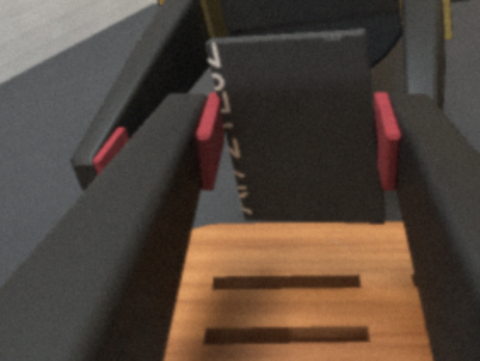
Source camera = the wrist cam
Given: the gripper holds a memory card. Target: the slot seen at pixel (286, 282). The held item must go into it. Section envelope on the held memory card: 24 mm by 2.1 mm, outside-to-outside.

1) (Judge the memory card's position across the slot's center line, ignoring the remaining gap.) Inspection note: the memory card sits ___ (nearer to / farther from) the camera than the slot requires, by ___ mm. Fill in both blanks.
Farther from, 1.9 mm
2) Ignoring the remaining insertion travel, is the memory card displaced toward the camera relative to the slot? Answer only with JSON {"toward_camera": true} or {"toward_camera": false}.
{"toward_camera": false}
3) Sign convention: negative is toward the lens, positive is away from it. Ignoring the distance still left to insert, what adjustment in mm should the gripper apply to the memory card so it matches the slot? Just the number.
-1.9
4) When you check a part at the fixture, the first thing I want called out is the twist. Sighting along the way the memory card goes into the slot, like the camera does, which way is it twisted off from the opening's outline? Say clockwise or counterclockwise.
clockwise
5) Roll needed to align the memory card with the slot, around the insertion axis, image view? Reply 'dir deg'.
ccw 17
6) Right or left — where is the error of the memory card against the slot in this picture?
Right
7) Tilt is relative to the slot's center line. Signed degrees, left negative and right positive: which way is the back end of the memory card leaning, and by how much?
-9°
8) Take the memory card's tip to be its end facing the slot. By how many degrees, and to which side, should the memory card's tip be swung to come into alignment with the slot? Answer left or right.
9 degrees, left
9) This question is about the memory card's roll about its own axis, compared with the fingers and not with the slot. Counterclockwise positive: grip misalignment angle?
-16°
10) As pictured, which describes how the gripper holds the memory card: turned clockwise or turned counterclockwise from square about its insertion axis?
It's held turned clockwise from square.
